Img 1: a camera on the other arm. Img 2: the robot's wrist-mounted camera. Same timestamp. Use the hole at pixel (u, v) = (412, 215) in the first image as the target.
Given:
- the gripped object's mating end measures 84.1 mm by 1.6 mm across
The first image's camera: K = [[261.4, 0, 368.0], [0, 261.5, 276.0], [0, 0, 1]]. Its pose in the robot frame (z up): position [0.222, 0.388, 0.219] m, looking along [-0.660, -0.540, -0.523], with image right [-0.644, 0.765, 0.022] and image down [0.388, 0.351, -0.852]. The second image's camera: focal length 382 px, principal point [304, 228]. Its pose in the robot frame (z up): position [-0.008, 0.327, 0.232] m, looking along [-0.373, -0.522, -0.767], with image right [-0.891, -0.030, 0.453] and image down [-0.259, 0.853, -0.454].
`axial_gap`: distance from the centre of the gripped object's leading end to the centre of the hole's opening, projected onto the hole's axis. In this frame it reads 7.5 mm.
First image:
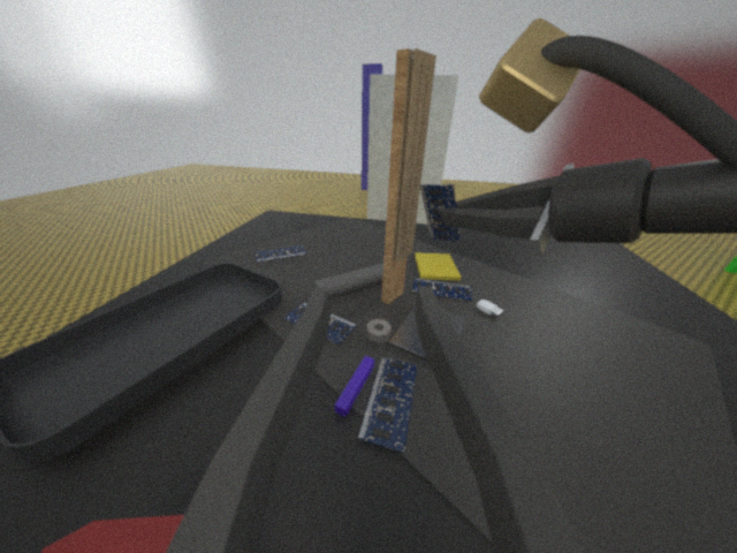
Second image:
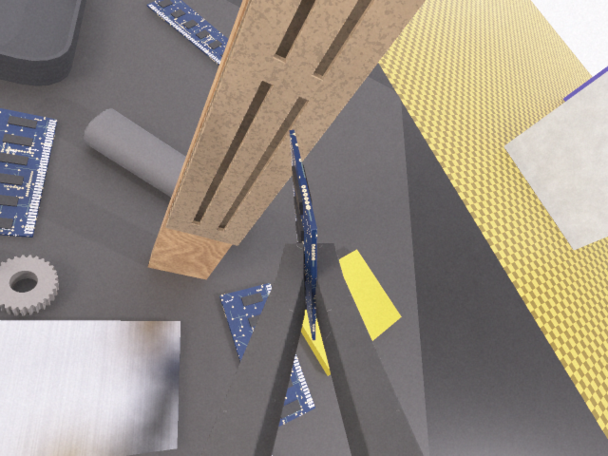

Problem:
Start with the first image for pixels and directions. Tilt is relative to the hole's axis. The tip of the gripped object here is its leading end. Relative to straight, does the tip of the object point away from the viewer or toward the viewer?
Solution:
toward
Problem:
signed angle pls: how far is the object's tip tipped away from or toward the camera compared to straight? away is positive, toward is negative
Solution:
-5°
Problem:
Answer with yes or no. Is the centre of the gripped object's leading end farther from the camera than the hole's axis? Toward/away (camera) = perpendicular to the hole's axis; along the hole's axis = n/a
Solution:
Yes
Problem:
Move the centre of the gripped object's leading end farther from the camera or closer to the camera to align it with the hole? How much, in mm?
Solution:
19.3 mm closer
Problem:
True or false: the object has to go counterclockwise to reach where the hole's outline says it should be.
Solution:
False.
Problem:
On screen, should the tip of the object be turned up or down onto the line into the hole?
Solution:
up
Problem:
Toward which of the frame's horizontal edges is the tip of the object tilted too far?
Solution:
Toward the bottom edge
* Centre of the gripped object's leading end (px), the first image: [425, 214]
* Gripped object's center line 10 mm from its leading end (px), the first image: [434, 214]
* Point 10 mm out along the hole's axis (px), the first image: [419, 217]
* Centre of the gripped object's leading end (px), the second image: [296, 213]
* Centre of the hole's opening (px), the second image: [252, 180]
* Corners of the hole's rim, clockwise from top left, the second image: [298, 98], [308, 102], [223, 231], [216, 229]
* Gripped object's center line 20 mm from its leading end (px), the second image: [305, 257]
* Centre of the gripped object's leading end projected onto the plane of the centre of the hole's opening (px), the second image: [297, 197]
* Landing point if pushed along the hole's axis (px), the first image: [420, 213]
